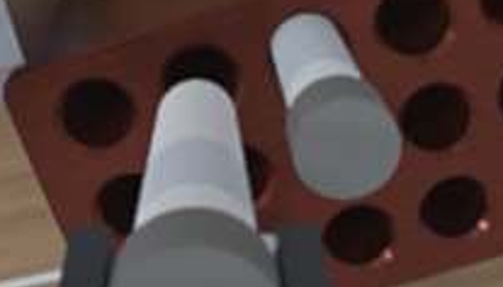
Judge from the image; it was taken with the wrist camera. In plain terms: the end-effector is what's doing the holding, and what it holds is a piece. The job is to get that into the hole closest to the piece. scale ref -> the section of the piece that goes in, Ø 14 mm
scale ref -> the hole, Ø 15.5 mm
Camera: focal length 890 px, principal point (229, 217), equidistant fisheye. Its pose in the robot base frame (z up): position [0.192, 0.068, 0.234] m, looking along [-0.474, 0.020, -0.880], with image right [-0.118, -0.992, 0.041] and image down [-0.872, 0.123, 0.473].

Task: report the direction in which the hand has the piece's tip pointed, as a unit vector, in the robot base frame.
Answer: [-0.16, 0.01, -0.99]

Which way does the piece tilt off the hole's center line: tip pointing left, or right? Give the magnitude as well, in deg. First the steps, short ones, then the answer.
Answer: Tip at (197, 117)
50 mm back along its center line: (195, 202)
If it were straight, that would be at (199, 257)
The difference has a component of 2.3 px left
At about 7.63 px/mm, that's 2.3 / 7.63 = 0.3 mm
Its rear end leans asin(0.3 / 50) = 0° that way
=> 0°

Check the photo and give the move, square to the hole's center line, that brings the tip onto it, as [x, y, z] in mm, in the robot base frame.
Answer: [-1.0, -0.9, 0.0]

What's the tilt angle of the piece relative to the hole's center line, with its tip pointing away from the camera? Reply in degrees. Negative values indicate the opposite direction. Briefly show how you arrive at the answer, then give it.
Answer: Tip at (197, 117)
50 mm back along its center line: (195, 202)
If it were straight, that would be at (199, 257)
The difference has a component of 52.8 px towards the camera
At about 6.67 px/mm, that's 52.8 / 6.67 = 7.9 mm
Its rear end leans asin(7.9 / 50) = 9° that way, so its tip points away from the camera
=> 9

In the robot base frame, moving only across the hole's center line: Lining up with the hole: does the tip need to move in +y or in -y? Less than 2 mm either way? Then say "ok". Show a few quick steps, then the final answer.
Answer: Move right ≈ 1.0 mm, along [-0.11, -0.99, 0.00]
Move away from the camera ≈ 0.9 mm, along [-0.99, 0.11, 0.00]
y: 1.0 × -0.99 + 0.9 × 0.11 = -0.9 mm
=> ok

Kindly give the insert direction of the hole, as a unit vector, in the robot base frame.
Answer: [0.00, 0.00, -1.00]

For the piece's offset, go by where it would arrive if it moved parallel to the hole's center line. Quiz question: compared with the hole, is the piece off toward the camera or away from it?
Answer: Toward it

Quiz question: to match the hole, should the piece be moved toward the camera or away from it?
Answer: Away from it

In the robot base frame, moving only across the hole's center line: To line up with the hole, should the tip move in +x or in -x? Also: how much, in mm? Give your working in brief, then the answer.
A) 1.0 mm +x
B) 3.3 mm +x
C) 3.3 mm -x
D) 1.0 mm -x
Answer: Move right ≈ 1.0 mm, along [-0.11, -0.99, 0.00]
Move away from the camera ≈ 0.9 mm, along [-0.99, 0.11, 0.00]
x: 1.0 × -0.11 + 0.9 × -0.99 = -1.0 mm
=> D
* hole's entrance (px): (201, 84)
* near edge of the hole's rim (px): (200, 48)
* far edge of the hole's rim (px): (202, 119)
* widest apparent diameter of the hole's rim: 76 px
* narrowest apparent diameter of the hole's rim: 71 px
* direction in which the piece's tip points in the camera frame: [-0.03, -0.33, 0.94]
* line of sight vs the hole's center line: 20°
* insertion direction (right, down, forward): [-0.04, -0.47, 0.88]
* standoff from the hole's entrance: 20.1 mm
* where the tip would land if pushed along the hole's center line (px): (196, 80)
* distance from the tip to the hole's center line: 1.4 mm
